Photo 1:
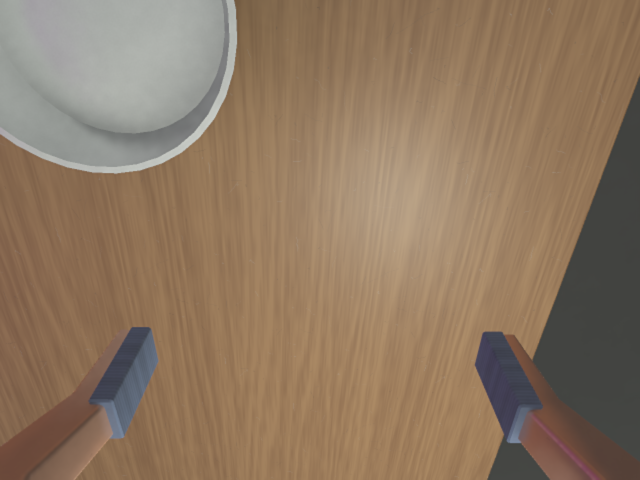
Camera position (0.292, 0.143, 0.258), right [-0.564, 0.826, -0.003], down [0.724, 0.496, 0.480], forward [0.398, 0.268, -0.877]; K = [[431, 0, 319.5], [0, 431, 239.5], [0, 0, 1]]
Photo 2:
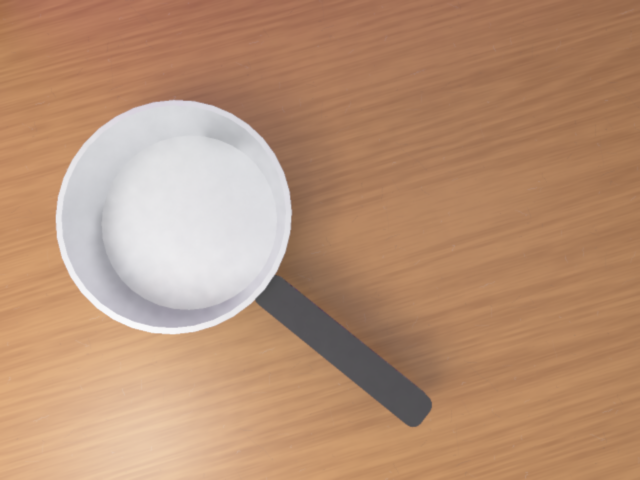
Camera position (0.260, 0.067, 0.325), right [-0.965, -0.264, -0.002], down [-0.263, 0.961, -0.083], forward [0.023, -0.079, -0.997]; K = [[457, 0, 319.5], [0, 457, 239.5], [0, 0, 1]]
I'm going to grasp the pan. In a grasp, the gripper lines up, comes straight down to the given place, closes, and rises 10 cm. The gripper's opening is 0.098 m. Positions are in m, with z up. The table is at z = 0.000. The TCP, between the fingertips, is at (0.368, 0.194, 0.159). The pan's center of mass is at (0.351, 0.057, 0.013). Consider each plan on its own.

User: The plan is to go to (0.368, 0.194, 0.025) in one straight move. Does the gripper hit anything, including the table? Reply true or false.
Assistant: false

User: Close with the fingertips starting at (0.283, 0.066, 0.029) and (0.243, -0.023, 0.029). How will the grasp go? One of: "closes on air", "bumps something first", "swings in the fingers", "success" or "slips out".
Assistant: bumps something first

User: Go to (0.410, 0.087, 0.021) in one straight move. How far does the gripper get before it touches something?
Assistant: About 0.157 m

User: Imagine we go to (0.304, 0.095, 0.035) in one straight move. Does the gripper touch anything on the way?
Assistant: No

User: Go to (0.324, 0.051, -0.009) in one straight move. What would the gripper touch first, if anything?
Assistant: The pan

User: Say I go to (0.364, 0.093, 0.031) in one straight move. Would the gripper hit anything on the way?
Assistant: No.
